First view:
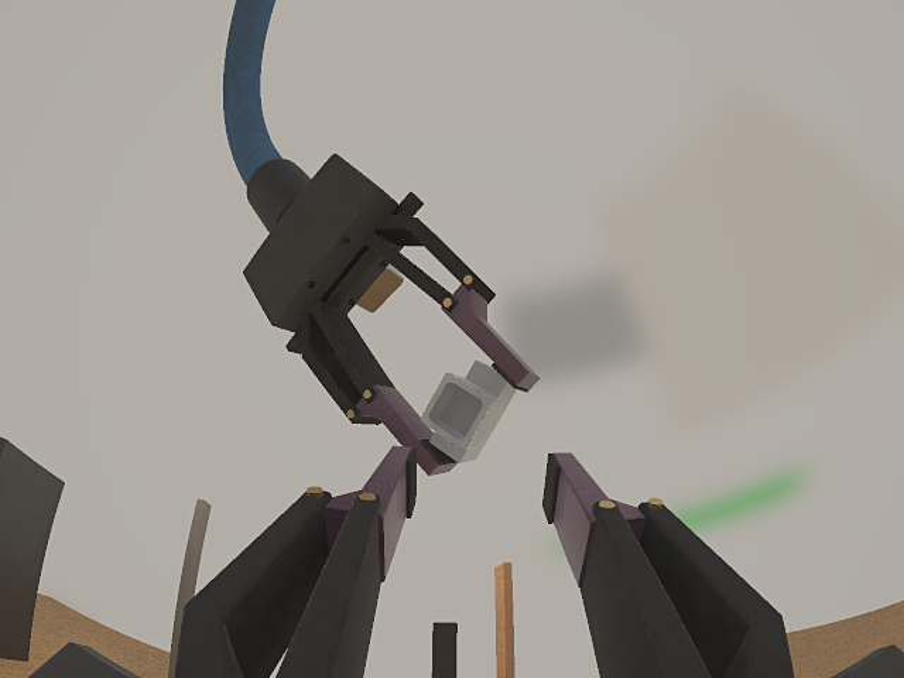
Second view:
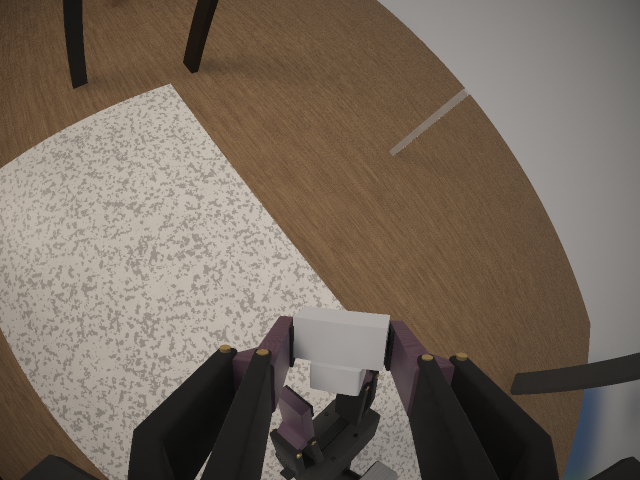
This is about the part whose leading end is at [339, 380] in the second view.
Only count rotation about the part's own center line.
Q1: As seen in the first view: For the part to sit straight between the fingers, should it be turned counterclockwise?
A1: no
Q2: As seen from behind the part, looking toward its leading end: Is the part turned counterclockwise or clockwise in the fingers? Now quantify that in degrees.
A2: clockwise, 14°
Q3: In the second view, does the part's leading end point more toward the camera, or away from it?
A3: away
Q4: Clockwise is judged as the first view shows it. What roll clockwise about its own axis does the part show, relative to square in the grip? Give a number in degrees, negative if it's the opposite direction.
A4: -14
